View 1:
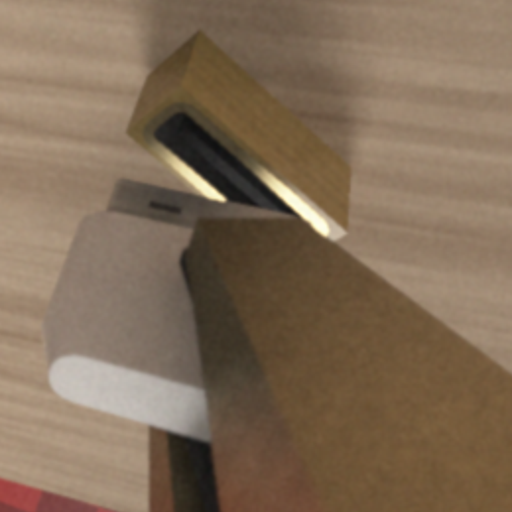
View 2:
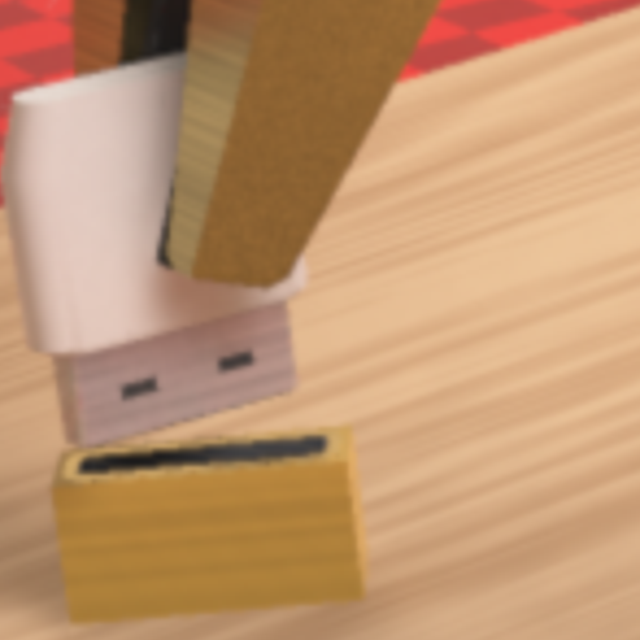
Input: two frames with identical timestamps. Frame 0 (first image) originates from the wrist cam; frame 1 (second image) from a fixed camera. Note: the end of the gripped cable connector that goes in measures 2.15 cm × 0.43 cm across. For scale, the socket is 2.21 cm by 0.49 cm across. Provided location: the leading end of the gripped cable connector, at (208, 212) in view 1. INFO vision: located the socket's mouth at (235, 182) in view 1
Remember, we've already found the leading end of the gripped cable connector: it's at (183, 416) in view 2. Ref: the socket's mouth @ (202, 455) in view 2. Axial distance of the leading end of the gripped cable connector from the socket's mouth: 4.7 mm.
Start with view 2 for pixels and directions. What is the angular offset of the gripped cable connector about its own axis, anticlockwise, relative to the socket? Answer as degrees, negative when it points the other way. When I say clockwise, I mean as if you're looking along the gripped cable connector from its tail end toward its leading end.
+33

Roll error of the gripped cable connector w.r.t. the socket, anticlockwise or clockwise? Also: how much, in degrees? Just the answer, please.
33° anticlockwise

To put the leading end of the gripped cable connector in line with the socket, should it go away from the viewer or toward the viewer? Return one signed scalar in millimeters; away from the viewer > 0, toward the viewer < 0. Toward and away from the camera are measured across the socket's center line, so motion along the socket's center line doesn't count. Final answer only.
+2.1

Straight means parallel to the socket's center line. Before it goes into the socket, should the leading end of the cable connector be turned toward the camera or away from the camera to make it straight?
away
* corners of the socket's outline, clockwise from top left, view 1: (149, 133), (181, 108), (320, 231), (285, 251)
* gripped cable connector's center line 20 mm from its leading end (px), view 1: (187, 327)
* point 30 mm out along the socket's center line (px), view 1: (194, 372)
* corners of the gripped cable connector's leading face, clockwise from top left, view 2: (61, 441), (279, 381), (302, 390), (83, 451)
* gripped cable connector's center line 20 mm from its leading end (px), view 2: (151, 193)
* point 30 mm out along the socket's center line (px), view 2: (159, 129)
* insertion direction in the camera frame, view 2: [0.10, 0.94, 0.33]
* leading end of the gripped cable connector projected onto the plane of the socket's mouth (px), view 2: (189, 466)
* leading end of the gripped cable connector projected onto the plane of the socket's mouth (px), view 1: (213, 187)

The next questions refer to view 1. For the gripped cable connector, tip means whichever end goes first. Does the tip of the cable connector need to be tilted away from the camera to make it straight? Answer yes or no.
no

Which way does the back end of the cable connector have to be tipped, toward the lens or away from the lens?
Away from the lens
